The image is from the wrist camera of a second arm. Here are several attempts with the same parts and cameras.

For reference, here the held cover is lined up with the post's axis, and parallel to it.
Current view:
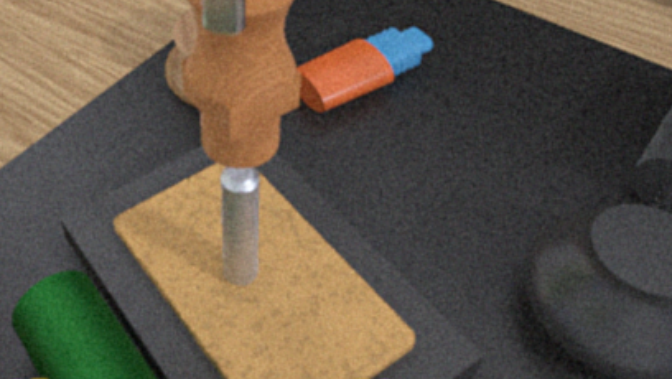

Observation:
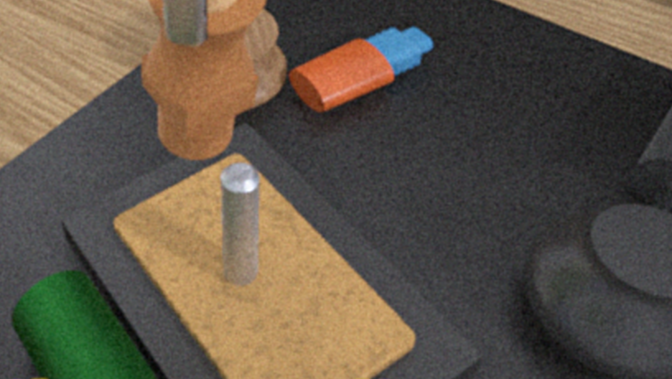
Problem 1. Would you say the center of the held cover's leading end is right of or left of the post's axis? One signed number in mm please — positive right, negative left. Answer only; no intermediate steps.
-13.2

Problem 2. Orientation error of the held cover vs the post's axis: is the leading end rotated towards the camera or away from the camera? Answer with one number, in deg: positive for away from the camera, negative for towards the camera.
+8

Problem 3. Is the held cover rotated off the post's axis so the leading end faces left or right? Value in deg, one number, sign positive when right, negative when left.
-5

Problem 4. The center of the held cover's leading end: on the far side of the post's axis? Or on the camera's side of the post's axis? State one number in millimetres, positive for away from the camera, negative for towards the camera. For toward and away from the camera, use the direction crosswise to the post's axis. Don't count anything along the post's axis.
+6.0

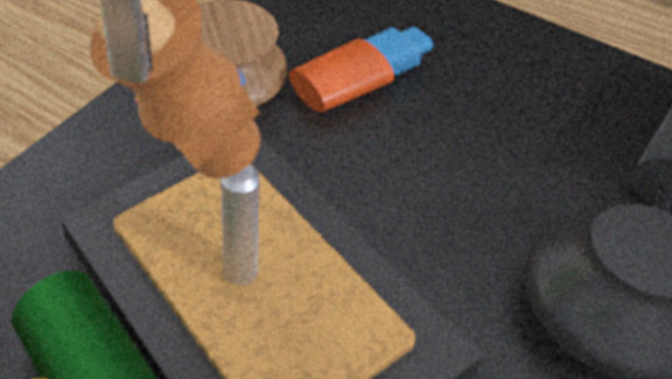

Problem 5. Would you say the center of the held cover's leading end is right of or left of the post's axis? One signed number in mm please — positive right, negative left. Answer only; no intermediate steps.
-4.7

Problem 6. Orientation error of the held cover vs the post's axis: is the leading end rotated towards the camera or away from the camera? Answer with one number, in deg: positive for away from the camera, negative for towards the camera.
+13

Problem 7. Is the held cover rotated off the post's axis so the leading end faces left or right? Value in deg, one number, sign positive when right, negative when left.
+19

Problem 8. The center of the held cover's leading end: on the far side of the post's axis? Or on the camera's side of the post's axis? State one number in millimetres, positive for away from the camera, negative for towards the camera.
+1.1

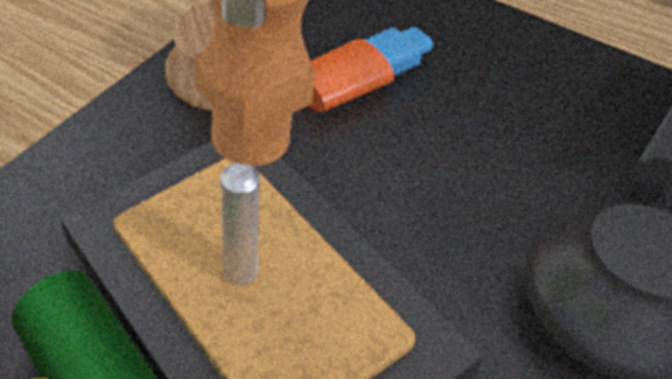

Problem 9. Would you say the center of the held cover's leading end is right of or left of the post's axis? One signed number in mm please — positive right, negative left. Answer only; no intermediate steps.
+2.9

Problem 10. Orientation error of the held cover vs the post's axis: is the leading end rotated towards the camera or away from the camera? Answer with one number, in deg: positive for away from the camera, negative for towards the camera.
-2

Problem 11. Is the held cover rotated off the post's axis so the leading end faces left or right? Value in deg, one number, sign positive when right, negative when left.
-2

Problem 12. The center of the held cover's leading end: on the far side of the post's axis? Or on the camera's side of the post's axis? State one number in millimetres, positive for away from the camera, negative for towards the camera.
-0.5

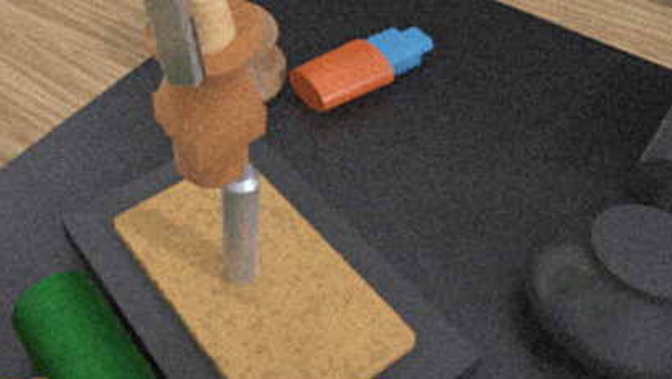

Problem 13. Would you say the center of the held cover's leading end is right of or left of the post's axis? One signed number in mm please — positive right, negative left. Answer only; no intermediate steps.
-8.6

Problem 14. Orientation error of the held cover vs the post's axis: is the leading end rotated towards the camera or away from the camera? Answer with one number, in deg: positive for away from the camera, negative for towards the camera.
+8

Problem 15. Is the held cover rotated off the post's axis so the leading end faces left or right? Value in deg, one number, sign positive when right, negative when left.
+1

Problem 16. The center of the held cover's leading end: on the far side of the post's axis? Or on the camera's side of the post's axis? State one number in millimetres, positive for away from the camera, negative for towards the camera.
+4.5

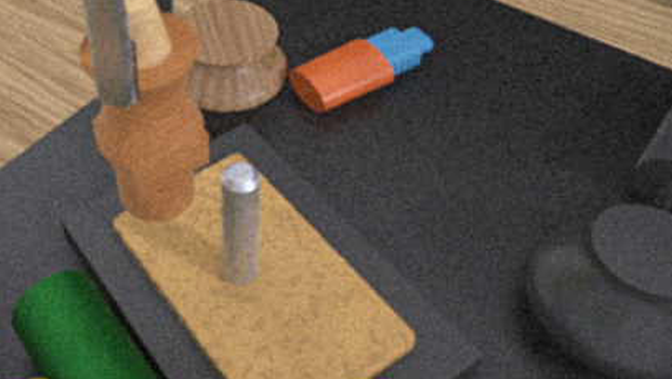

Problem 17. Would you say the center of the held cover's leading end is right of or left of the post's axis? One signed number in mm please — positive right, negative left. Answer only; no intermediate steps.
-24.8

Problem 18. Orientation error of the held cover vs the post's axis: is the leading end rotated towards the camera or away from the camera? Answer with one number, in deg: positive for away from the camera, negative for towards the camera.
+2

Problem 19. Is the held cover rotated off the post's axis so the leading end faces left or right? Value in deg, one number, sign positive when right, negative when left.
+1

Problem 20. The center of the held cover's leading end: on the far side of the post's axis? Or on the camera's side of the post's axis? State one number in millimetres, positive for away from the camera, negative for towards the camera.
-7.2

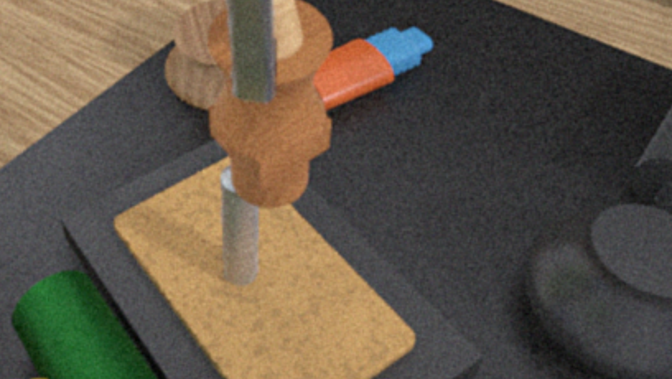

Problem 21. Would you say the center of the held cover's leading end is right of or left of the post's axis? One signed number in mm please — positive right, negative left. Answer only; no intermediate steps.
+8.4

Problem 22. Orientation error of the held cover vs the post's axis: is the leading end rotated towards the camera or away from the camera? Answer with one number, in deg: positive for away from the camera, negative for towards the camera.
+6

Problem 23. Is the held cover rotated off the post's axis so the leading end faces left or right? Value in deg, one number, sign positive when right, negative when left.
+1

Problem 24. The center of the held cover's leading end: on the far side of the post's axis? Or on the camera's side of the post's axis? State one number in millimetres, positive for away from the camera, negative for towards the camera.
-7.1
